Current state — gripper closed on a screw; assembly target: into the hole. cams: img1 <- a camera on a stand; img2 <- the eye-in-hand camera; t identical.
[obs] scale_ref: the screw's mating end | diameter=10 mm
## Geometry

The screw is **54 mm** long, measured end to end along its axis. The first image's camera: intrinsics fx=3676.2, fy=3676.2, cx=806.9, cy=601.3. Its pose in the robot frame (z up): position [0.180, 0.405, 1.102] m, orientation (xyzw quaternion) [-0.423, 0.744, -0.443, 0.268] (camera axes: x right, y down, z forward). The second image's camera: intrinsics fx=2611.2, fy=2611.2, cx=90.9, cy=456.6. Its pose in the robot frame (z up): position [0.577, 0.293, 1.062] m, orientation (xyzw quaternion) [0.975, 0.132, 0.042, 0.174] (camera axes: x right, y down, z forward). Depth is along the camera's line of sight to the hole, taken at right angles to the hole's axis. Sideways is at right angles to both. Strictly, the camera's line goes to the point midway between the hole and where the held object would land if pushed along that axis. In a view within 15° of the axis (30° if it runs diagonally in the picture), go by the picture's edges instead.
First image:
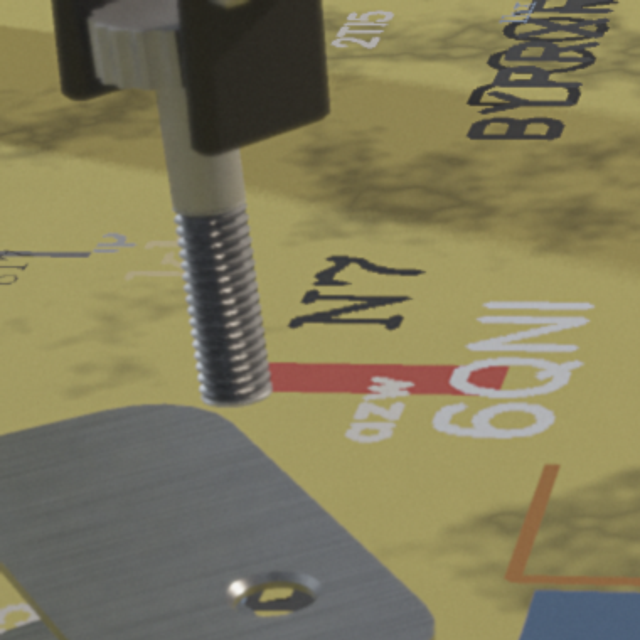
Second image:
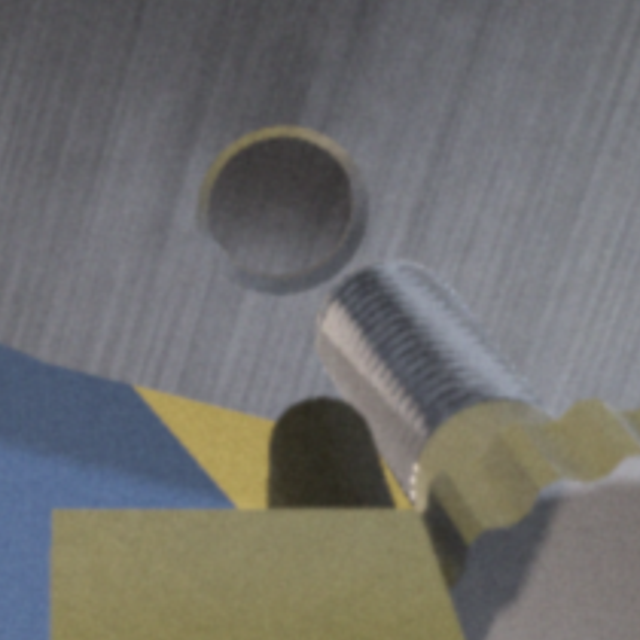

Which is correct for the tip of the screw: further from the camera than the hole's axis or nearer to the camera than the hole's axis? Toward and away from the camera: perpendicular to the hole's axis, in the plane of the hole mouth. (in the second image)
further
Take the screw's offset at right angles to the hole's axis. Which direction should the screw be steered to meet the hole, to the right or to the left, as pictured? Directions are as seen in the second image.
It should be steered to the left.
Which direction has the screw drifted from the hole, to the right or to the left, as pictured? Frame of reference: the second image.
It has drifted to the right.
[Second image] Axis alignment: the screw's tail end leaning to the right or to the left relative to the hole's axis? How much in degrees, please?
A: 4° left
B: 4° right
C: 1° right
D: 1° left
B
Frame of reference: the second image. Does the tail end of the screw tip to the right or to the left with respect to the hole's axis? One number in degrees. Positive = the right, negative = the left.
4
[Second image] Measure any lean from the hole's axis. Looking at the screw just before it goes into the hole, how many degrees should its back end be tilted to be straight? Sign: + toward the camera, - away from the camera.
+3°
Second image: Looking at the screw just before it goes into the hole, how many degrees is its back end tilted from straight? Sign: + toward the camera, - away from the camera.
-3°
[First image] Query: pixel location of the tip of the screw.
[237, 396]
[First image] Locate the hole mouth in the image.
[273, 593]
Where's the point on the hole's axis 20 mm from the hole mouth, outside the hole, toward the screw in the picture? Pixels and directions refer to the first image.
[260, 463]
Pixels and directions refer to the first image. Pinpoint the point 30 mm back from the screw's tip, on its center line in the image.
[206, 183]
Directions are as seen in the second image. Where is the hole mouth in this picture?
[282, 211]
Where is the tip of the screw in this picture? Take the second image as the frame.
[386, 326]
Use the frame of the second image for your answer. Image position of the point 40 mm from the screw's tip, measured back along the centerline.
[560, 569]
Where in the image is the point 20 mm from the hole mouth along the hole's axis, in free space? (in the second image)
[312, 286]
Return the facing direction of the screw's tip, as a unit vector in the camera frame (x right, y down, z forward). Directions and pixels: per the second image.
[-0.13, -0.37, 0.92]
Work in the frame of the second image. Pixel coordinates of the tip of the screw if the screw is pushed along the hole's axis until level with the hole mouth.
[332, 212]
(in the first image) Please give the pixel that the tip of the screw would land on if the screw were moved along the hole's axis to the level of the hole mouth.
[256, 584]
